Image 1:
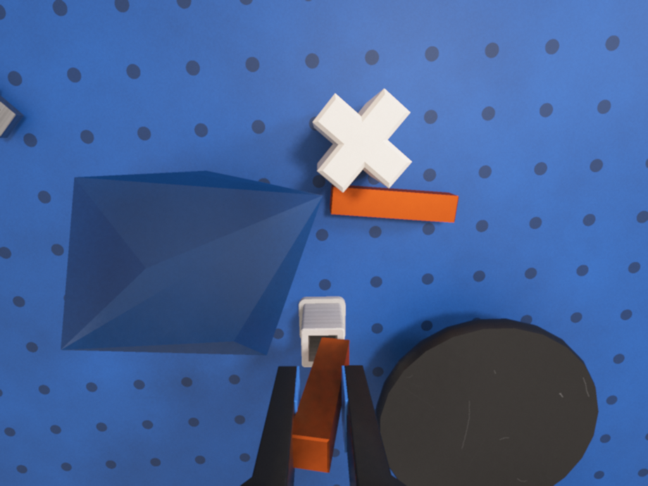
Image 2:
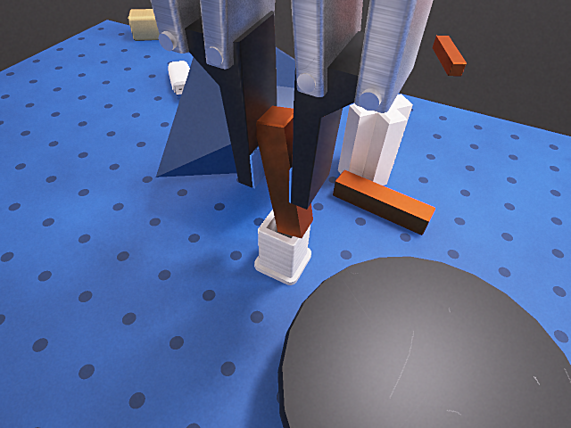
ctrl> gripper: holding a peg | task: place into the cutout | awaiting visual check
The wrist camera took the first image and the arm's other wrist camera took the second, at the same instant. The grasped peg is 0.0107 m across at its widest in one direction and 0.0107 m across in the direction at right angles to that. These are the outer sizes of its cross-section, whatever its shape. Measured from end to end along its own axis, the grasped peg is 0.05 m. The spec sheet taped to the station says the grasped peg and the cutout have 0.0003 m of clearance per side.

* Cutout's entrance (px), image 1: (322, 348)
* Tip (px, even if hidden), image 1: (335, 350)
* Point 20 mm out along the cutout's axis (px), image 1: (323, 380)
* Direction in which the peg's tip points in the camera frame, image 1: [0.18, -0.27, 0.95]
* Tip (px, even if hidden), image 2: (295, 226)
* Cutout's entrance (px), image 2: (284, 223)
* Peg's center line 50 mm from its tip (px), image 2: (276, 114)
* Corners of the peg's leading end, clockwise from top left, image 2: (290, 215), (311, 221), (301, 238), (279, 232)
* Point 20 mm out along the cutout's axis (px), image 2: (286, 188)
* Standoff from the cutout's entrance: 1 mm
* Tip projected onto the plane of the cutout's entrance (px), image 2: (295, 228)
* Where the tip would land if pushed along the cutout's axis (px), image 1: (335, 348)
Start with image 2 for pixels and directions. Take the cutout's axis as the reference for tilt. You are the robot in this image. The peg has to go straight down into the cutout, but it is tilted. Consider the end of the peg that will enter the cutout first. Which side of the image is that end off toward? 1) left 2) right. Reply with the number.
2
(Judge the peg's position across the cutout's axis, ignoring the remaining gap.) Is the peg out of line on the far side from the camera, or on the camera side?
On the camera side, 2 mm.
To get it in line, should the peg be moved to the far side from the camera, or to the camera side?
To the far side from the camera, 2 mm.
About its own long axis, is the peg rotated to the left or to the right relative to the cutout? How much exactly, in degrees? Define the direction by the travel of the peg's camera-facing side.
0 degrees
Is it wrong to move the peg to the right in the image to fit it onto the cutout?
Yes
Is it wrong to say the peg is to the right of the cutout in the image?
No
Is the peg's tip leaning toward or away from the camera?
It's leaning toward the camera.
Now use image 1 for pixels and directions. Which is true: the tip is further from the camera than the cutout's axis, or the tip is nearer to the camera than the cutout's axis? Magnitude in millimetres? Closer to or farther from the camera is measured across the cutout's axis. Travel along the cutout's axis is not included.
0 mm
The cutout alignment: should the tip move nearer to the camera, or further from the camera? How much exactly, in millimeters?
0 mm
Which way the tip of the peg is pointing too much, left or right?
It points too much to the right.
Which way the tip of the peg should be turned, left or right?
It should be turned to the left.
